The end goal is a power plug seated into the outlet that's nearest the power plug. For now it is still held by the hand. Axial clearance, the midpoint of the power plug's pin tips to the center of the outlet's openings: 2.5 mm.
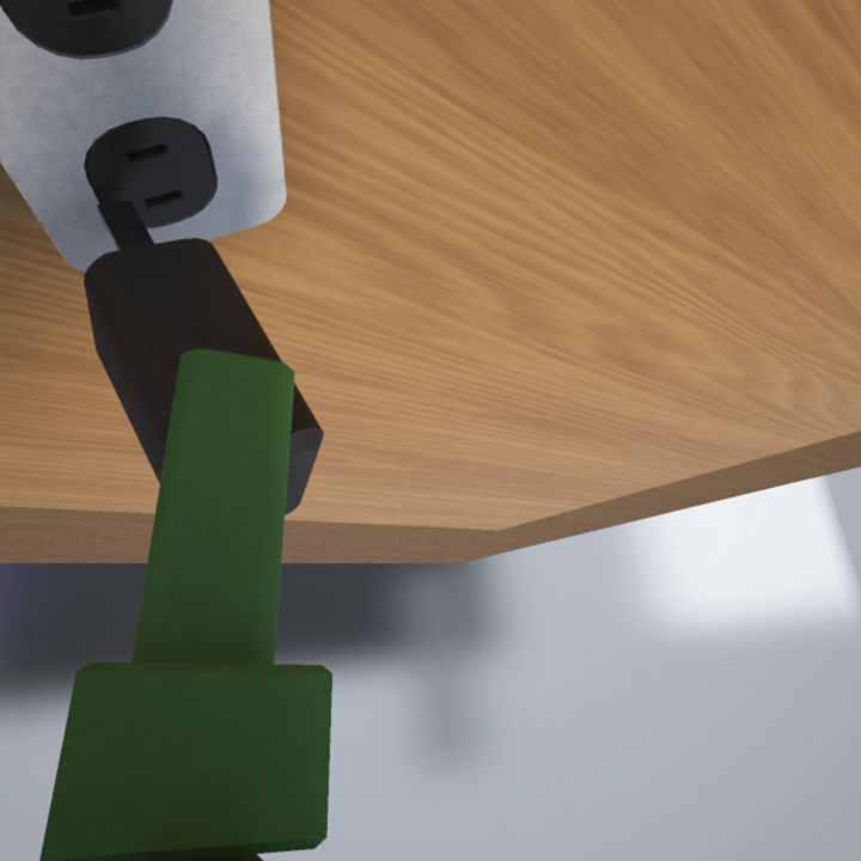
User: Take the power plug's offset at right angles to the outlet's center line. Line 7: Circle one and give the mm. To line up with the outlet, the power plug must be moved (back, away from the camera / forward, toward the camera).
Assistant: Forward, toward the camera, 7.9 mm

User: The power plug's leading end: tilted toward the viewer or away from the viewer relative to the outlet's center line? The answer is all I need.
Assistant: away

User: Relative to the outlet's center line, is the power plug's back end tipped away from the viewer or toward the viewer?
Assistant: toward

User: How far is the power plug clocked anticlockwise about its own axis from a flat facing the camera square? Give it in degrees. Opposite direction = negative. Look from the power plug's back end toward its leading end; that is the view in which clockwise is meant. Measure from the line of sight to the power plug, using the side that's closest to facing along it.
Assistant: -16

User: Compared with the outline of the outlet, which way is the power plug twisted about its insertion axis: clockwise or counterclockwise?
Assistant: It's twisted clockwise.

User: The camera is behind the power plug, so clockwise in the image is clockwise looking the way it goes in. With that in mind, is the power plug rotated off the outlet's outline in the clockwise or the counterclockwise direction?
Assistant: It's rotated off in the clockwise direction.

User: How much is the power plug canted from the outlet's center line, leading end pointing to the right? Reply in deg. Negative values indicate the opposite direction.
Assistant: -5

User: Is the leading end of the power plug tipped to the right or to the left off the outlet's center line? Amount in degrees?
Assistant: 5 degrees left

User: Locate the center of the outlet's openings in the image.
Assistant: (155, 177)

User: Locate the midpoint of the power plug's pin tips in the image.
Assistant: (116, 229)

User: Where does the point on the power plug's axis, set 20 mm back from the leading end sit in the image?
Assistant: (155, 302)

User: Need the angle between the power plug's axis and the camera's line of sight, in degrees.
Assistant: 46

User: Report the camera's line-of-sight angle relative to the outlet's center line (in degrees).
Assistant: 49

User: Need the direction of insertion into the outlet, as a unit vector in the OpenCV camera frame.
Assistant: [-0.44, -0.87, 0.24]

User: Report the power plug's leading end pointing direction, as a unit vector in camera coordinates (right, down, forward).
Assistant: [-0.52, -0.80, 0.31]

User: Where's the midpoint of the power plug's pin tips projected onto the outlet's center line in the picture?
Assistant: (160, 187)

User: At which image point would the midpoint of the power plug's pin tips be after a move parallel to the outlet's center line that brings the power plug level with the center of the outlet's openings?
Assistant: (112, 219)

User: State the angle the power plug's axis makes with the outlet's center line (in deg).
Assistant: 7

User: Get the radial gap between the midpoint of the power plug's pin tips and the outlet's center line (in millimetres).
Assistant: 13.3
